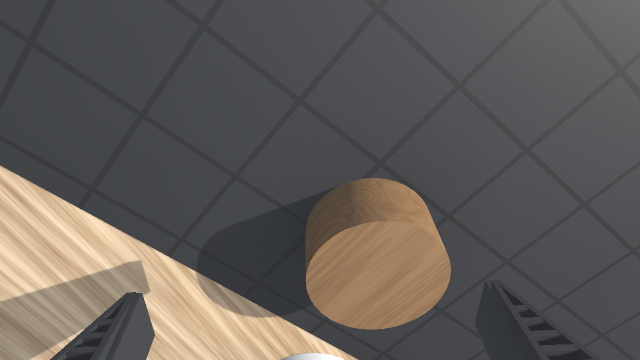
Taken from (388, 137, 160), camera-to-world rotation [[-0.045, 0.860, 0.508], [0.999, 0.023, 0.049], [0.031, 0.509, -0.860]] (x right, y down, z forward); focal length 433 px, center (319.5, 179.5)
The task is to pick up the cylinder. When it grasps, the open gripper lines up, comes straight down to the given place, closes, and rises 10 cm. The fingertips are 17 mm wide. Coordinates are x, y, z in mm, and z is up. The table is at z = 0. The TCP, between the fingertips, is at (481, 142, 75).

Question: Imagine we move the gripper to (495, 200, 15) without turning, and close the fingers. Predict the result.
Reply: A finger hits the cylinder on the way in.

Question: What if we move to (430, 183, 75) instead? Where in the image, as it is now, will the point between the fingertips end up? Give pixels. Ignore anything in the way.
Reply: (505, 150)

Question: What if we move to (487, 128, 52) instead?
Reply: (271, 270)

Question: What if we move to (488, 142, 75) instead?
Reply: (314, 327)

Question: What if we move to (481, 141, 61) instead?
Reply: (311, 274)

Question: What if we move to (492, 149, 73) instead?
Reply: (336, 331)

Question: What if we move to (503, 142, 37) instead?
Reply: (310, 275)

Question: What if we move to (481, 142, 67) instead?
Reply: (314, 288)
